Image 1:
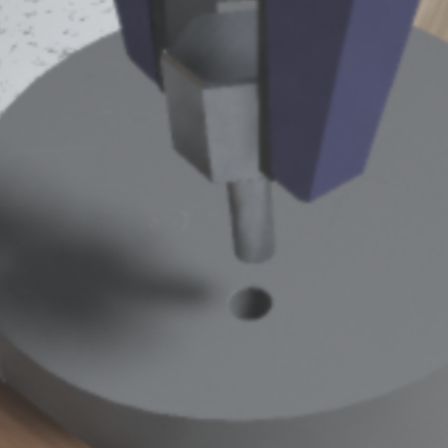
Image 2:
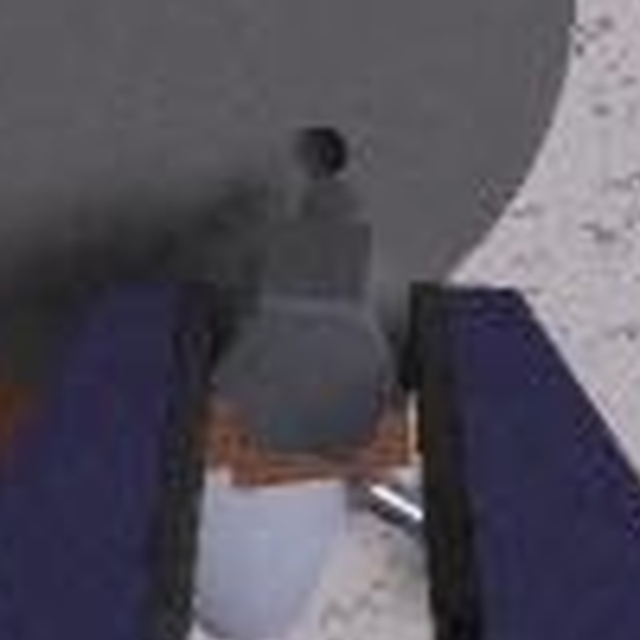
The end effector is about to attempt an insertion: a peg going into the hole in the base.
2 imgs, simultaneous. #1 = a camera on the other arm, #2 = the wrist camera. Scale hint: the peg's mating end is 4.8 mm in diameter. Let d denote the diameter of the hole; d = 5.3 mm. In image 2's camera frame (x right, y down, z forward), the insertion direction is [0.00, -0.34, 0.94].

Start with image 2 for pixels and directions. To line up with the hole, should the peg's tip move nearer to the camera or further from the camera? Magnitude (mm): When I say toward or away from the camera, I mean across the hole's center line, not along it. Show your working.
Image 2: leading end at (330, 201), hole at (318, 153)
Image 1: leading end at (254, 249), hole at (250, 303)
Let g be the gap along the axis, d the offset away from image 2's camera, and s the offset to the right in image 2
s ≈ 1.0 mm
In image 2 it looks 4.0 mm out along the axis: 0.46 g + 0.89 d = 4.0
In image 1 it looks 6.1 mm out along the axis: 0.65 g - 0.43 d - 0.63 s = 6.1
Solving: g = 9.9 mm, d = -0.6 mm
Answer: Further, 0.6 mm

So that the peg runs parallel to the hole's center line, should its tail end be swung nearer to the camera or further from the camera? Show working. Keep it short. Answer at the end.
If it were straight, the peg would be seen about 29° from end-on
It's seen about 27° from end-on
Its tail end leans 29 - 27 = 2° nearer to the camera, so its leading end points further from the camera
Answer: Further

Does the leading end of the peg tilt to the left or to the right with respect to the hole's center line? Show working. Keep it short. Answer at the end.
Leading end at (330, 201)
20 mm back along its center line: (314, 323)
If it were straight, that would be at (331, 330)
The difference has a component of 16.7 px to the left
At about 13.22 px/mm, that's 16.7 / 13.22 = 1.3 mm
Its tail end leans asin(1.3 / 20) = 4° that way, so its leading end points to the right
Answer: Right
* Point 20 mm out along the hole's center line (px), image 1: (239, 185)
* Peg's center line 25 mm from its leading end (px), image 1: (238, 72)
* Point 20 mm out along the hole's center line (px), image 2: (318, 270)
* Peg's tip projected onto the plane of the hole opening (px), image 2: (329, 147)
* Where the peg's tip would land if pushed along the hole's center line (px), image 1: (259, 305)

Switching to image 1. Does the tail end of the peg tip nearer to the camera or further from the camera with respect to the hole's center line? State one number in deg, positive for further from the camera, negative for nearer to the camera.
4
